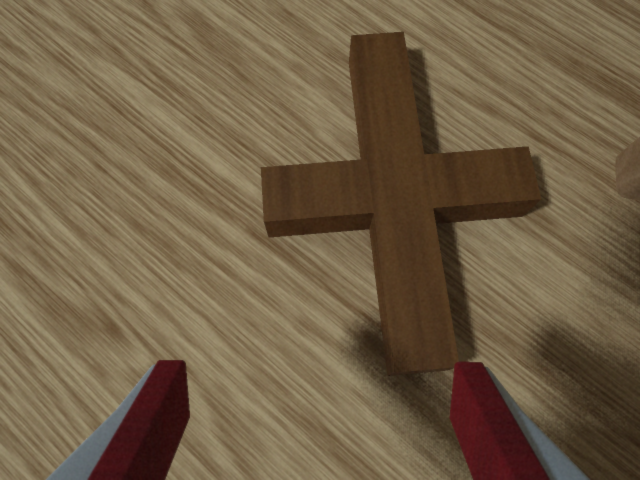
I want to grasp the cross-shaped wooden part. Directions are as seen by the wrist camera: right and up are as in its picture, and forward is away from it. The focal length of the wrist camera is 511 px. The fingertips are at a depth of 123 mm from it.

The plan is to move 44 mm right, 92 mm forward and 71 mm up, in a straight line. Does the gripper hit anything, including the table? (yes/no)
yes

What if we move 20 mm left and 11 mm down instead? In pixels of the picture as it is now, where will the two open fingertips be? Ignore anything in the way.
[103, 435] and [366, 437]

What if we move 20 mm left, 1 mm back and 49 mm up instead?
[105, 183] and [369, 184]
